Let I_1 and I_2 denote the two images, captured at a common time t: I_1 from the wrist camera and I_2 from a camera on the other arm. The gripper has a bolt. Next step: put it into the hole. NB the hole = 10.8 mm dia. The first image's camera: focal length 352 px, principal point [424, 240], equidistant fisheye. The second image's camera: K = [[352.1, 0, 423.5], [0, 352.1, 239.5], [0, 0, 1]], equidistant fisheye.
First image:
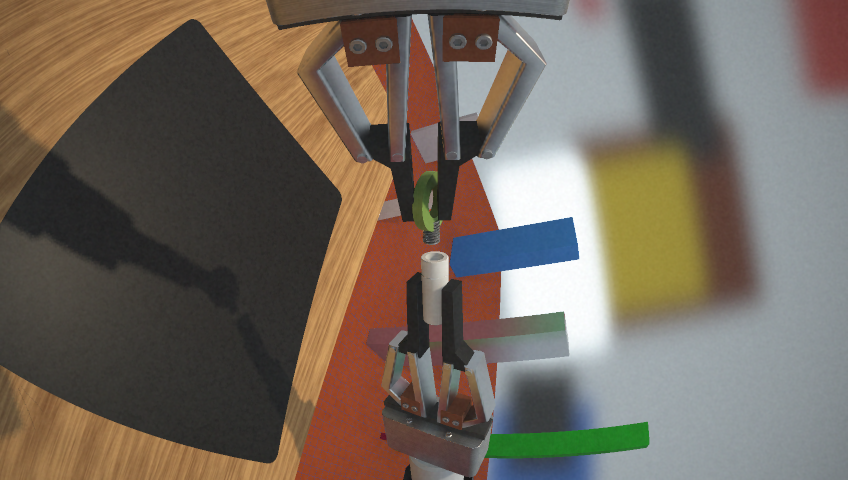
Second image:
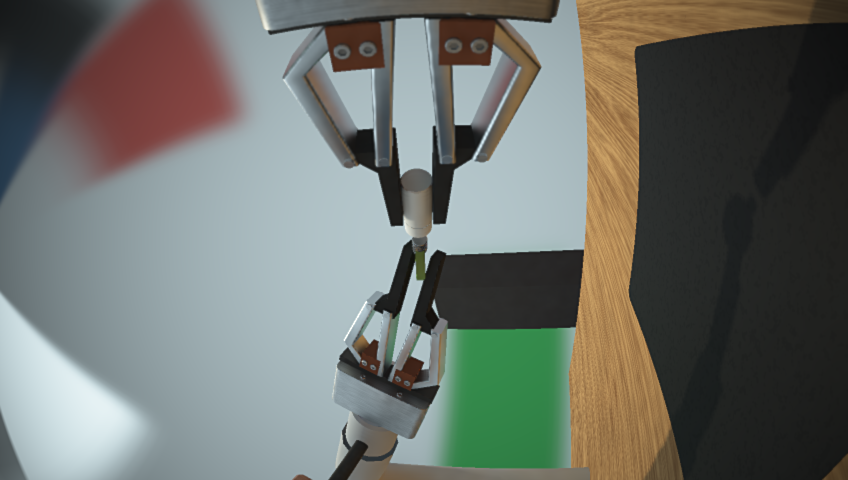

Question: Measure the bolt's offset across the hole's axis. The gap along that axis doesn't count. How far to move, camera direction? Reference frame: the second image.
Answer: 2.7 mm away from the camera.
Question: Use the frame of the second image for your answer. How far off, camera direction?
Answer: 2.7 mm too close to the camera.
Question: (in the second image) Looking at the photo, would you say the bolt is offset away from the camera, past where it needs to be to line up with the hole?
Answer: No
